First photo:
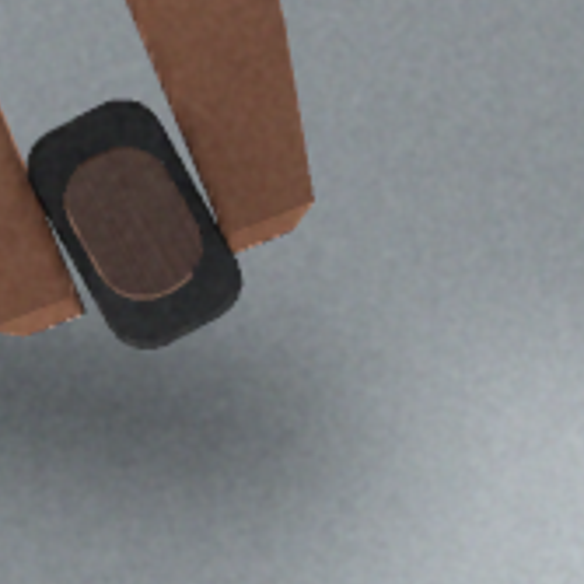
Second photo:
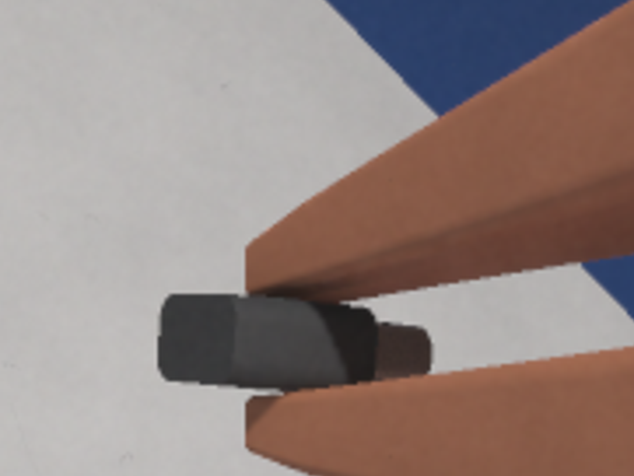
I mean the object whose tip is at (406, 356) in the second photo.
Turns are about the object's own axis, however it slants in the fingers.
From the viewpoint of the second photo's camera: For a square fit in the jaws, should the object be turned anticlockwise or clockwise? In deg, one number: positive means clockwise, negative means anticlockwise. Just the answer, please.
-6

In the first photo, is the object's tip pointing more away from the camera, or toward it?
toward

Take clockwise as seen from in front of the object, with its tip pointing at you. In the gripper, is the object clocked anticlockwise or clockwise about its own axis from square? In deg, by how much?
anticlockwise, 6°

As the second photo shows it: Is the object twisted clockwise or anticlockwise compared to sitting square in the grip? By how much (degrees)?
clockwise, 6°

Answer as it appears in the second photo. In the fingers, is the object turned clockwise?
yes
